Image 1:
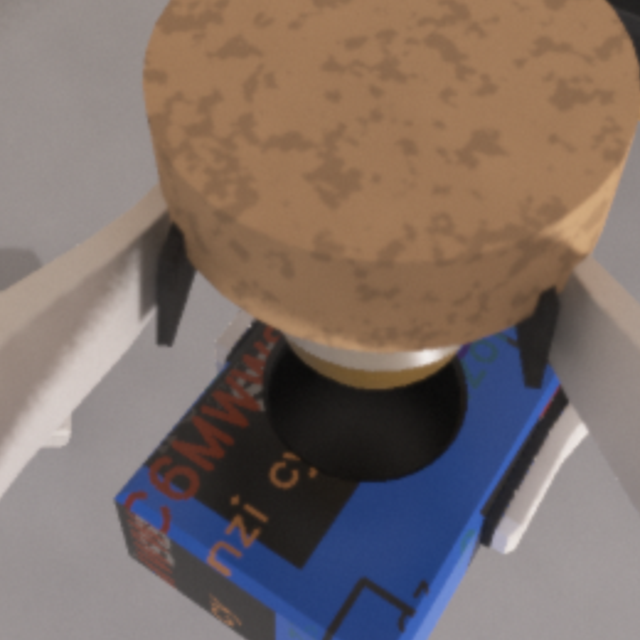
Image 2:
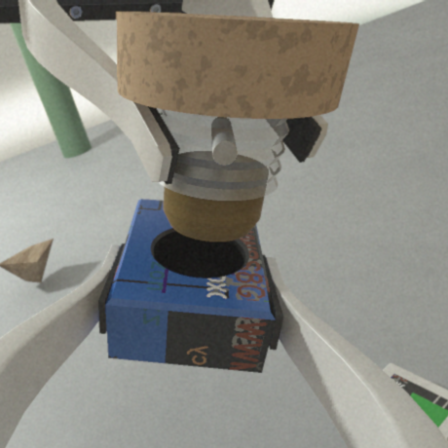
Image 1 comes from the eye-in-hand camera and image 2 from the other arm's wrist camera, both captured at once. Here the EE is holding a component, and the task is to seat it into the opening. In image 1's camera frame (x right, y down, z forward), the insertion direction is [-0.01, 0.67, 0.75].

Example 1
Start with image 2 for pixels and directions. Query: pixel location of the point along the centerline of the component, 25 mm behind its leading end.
[220, 137]
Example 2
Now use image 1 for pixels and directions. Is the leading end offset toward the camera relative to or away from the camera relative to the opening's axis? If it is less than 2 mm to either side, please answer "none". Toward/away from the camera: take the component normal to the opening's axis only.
away
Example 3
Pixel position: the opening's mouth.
[364, 386]
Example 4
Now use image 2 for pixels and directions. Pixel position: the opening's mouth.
[199, 249]
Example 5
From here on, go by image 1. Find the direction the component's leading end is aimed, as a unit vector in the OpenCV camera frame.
[0.02, 0.64, 0.77]
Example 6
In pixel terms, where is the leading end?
[372, 315]
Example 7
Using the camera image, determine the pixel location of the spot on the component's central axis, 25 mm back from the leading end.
[379, 212]
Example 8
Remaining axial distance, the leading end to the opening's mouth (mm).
12.4 mm
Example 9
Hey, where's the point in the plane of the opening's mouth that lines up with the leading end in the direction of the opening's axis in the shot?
[367, 360]
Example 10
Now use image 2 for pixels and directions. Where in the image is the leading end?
[209, 222]
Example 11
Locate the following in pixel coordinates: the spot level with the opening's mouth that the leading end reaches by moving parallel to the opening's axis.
[205, 256]
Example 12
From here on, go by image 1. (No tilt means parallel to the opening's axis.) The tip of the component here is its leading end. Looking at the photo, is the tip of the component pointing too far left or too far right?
It's pointing too far right.
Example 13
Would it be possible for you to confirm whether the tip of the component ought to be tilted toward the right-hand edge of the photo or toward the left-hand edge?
It ought to be tilted toward the left-hand edge.
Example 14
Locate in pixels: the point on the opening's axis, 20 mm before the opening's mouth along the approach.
[372, 312]
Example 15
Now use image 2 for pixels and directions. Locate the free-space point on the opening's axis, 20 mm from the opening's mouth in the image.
[205, 192]
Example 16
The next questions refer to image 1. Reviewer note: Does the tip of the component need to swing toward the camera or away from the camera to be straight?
The tip needs to swing 2° toward the camera.
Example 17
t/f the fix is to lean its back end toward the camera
false
